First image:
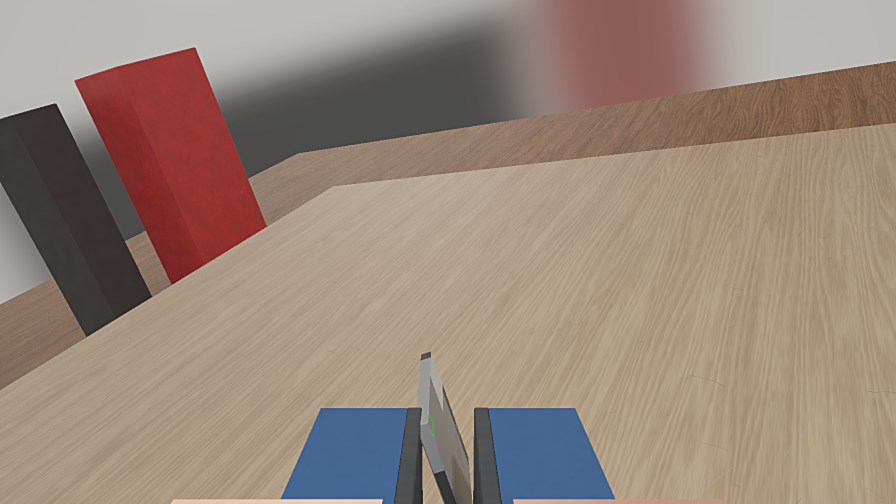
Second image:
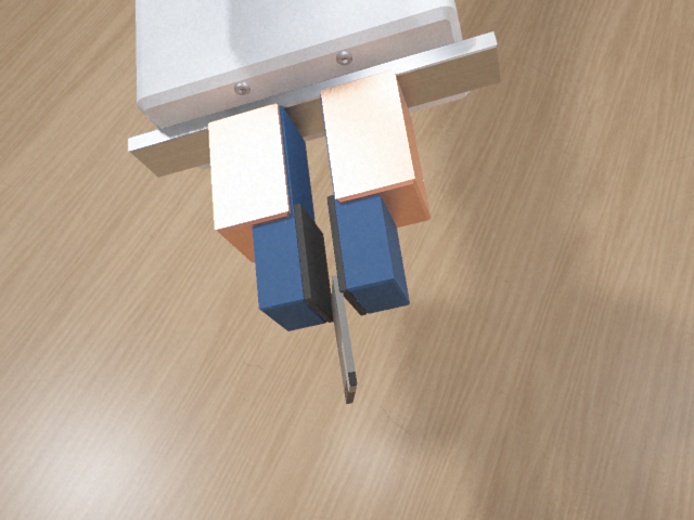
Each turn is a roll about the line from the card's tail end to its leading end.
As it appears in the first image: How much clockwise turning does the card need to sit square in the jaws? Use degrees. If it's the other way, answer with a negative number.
18.3

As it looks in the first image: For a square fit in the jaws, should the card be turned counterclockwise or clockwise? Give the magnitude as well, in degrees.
Clockwise, 18.3°

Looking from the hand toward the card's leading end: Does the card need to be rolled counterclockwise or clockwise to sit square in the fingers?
Clockwise
